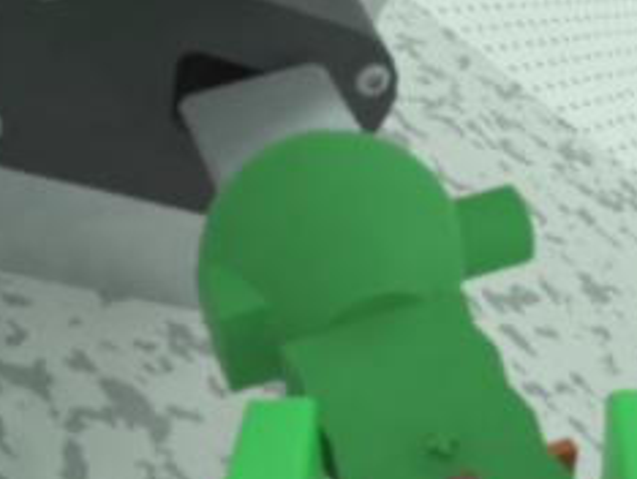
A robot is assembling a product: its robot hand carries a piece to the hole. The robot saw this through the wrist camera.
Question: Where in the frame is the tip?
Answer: x=253, y=107
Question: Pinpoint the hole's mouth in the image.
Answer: x=238, y=106
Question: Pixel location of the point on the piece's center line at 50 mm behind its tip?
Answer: x=400, y=395
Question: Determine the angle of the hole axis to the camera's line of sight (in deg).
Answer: 37°
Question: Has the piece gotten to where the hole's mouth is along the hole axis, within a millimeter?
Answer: yes
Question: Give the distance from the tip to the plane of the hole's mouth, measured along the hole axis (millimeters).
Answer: 0.6 mm
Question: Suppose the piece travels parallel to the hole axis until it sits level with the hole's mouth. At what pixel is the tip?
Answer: x=252, y=104
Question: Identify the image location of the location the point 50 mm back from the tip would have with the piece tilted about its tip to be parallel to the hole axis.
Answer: x=374, y=389
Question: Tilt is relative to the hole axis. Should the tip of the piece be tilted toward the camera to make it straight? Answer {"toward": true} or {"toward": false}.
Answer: {"toward": false}
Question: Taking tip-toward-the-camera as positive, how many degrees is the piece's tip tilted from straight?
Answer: 3 degrees
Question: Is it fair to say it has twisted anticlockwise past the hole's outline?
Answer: Yes
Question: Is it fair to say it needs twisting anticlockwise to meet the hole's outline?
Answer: No
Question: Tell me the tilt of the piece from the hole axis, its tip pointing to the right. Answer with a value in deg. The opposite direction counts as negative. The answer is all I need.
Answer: -3
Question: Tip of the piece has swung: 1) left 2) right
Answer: 1
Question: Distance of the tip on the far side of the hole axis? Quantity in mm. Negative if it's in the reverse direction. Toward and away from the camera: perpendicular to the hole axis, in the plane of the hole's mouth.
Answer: 0.6
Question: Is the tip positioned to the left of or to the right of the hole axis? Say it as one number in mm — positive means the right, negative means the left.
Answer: 1.7
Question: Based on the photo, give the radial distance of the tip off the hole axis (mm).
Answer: 1.8 mm
